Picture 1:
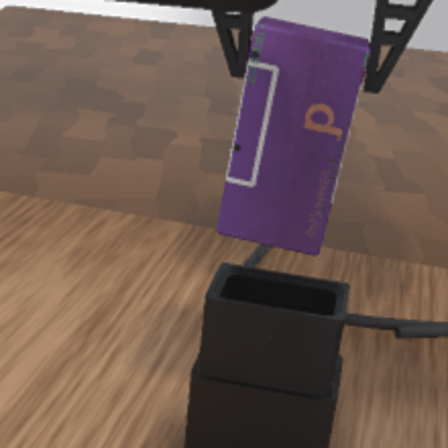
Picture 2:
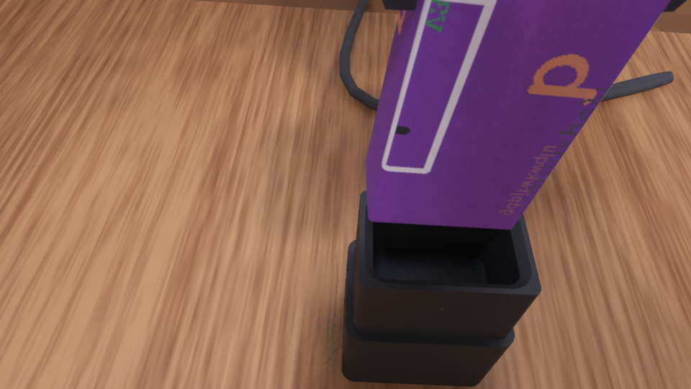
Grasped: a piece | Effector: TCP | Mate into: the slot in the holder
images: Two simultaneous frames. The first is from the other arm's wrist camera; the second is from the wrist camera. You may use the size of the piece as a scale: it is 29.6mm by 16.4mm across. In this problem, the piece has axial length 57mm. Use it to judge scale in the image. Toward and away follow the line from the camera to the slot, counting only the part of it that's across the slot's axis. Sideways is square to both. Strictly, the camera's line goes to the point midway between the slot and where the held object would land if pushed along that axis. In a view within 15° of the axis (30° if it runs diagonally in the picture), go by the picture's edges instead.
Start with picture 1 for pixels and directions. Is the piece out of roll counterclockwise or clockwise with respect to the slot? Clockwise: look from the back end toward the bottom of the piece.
Counterclockwise
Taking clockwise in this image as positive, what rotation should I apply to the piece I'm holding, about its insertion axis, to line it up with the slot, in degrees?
+3°
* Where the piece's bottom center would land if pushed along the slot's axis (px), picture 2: [423, 237]
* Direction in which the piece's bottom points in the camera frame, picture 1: [-0.19, 0.87, 0.46]
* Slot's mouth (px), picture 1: [279, 289]
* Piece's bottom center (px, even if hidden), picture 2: [436, 195]
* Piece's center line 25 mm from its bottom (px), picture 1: [288, 152]
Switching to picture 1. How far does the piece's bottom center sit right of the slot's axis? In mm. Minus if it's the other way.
-5.1
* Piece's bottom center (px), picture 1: [269, 236]
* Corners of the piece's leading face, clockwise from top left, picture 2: [368, 164], [493, 172], [508, 228], [371, 220]
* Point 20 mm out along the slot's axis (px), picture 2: [464, 184]
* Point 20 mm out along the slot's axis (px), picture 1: [288, 226]
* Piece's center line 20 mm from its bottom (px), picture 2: [466, 125]
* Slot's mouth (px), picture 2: [445, 238]
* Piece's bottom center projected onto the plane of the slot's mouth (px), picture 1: [263, 287]
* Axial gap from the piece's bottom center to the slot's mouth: 16.1 mm
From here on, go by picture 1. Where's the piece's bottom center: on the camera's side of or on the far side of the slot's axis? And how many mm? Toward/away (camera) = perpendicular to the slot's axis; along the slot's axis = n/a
0.5 mm to the far side
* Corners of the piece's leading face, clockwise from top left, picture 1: [225, 216], [318, 237], [316, 256], [218, 234]
